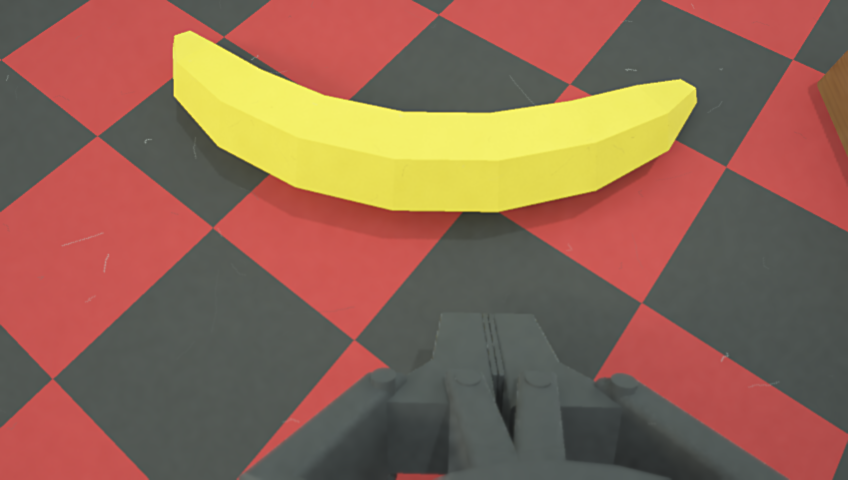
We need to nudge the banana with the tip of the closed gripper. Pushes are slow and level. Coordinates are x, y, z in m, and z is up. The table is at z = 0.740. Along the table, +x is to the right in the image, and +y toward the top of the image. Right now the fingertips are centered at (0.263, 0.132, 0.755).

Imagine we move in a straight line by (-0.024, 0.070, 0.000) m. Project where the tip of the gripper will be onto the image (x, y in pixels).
(394, 111)

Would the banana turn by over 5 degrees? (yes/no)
no

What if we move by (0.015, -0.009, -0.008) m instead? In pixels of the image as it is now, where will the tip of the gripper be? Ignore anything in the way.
(546, 385)

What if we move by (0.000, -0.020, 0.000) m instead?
(490, 431)
